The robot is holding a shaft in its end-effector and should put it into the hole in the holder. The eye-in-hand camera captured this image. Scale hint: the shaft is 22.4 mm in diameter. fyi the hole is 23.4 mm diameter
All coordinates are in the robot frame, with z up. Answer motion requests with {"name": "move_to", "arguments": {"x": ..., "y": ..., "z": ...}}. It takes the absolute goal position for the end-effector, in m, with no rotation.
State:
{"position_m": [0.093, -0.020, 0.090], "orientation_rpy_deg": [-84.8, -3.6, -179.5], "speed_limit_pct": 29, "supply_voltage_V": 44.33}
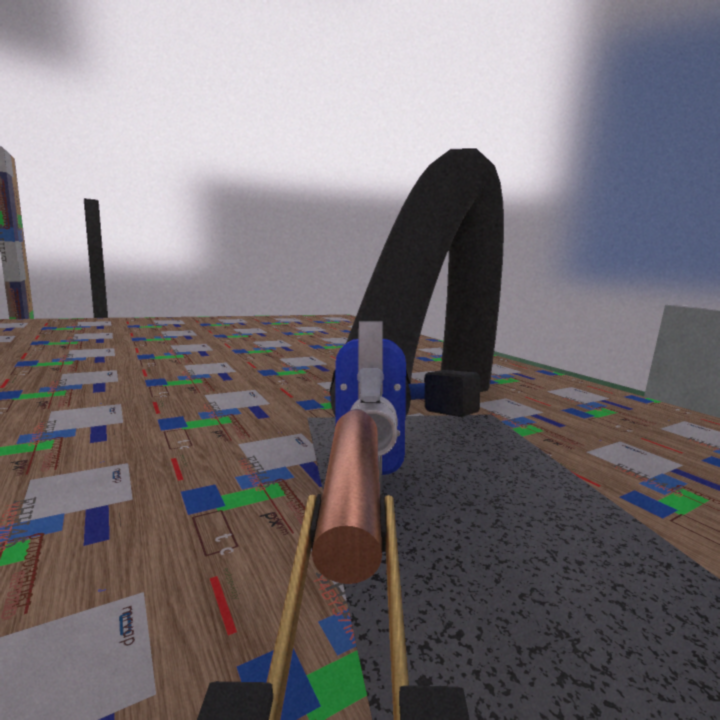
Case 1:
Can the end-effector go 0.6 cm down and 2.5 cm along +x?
{"name": "move_to", "arguments": {"x": 0.118, "y": -0.020, "z": 0.084}}
